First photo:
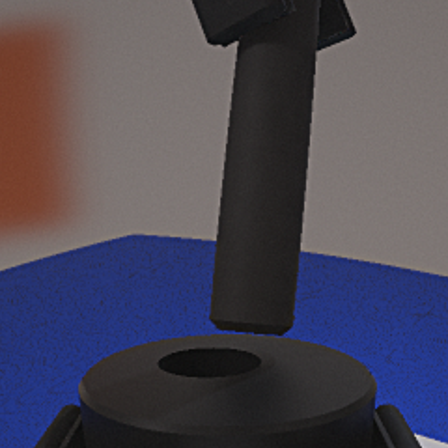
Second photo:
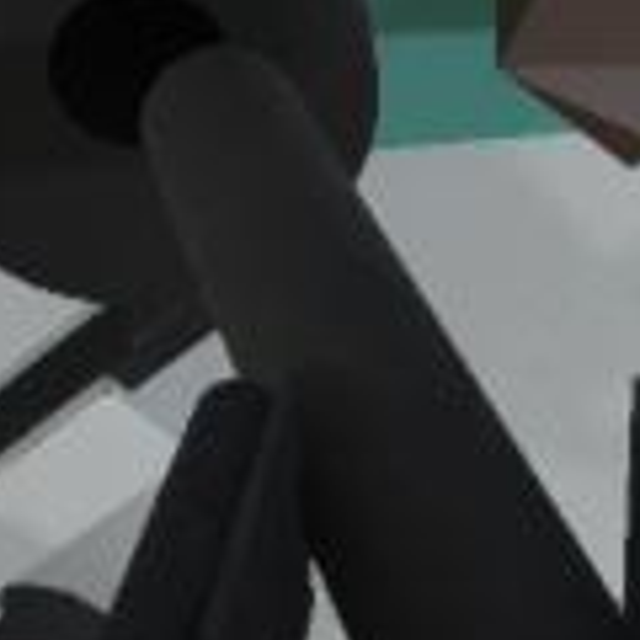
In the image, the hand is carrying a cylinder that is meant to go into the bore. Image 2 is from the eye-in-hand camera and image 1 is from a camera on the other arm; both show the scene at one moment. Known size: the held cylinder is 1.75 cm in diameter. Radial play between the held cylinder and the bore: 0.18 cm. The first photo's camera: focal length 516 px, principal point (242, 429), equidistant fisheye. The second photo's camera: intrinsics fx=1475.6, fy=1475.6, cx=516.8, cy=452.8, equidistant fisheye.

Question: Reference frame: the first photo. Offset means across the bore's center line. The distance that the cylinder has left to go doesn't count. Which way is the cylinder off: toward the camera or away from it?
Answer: Away from the camera, 4.2 mm.
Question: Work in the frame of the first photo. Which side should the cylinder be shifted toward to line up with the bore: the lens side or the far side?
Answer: the lens side
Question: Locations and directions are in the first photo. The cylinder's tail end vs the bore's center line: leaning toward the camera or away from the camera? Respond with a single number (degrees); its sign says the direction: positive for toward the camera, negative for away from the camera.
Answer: -12
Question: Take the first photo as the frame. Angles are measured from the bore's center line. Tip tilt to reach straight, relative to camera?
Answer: 12° away from the camera.
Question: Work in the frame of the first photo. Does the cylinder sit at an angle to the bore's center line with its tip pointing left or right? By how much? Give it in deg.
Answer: Left, 5°
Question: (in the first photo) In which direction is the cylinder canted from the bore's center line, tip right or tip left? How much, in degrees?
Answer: Left, 5°
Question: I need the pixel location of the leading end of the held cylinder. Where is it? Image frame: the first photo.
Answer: (250, 332)
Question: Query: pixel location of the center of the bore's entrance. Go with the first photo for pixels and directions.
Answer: (209, 361)
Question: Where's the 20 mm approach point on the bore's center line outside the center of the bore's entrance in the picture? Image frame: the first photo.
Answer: (208, 263)
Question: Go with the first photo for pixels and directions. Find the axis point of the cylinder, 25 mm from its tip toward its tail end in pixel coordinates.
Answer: (261, 214)
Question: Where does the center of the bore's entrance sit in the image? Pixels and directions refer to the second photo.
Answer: (138, 67)
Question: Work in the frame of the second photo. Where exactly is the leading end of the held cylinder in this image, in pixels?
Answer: (215, 110)
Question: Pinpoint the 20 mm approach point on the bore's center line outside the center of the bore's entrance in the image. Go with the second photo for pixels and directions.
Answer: (128, 156)
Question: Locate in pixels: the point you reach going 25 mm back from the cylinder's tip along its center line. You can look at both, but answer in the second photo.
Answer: (267, 213)
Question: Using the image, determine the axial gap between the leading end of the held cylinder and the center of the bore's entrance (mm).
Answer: 5.0 mm
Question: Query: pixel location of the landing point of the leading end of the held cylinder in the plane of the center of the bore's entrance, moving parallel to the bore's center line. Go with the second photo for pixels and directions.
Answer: (215, 89)
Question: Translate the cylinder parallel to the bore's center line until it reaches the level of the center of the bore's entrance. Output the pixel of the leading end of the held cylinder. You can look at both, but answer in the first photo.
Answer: (249, 355)
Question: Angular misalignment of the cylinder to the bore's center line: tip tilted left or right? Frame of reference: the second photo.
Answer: Left
